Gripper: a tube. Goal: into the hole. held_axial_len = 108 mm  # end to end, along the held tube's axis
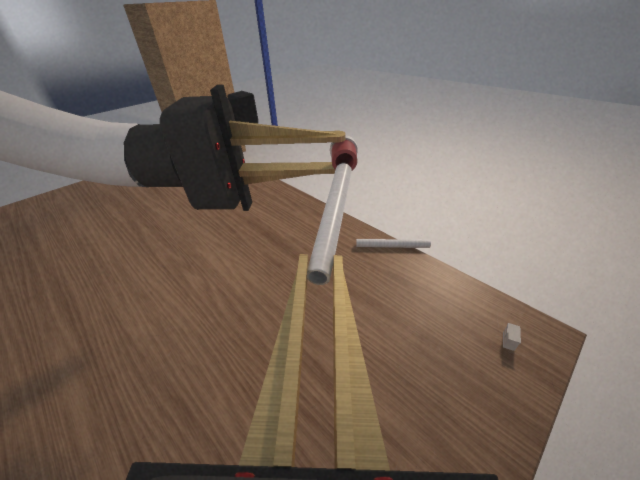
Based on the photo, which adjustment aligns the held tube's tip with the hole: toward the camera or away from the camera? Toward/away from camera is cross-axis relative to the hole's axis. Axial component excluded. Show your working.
Tip at [343, 170], hole at [344, 161]
Gap along the axis ≈ 8.4 mm
Pushed straight in, it lands at [343, 165]
Its miss has a component of 3.9 px away from the camera
Scale that way ≈ 1.18 px/mm
Offset = 3.9 / 1.18 = 3.3 mm
=> Toward
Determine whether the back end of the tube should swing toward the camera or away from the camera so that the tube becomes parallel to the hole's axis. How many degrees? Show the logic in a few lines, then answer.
If it were straight, the tube would be seen about 28° from end-on
It's seen about 29° from end-on
Its back end leans 29 - 28 = 1° away from the camera, so its tip points toward the camera
=> Toward, 1°
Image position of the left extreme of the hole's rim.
[335, 162]
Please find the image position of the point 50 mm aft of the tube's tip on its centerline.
[334, 209]
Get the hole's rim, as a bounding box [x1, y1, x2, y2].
[335, 153, 353, 170]
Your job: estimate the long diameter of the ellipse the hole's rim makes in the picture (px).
18 px
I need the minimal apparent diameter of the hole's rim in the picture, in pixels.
17 px
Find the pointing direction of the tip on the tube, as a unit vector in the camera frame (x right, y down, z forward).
[0.18, -0.66, 0.73]
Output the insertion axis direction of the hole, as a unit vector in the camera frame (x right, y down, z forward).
[0.02, -0.65, 0.76]
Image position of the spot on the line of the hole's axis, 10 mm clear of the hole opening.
[345, 167]
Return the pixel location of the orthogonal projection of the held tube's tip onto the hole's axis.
[345, 166]
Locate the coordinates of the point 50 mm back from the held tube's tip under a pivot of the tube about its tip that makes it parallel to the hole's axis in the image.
[346, 208]
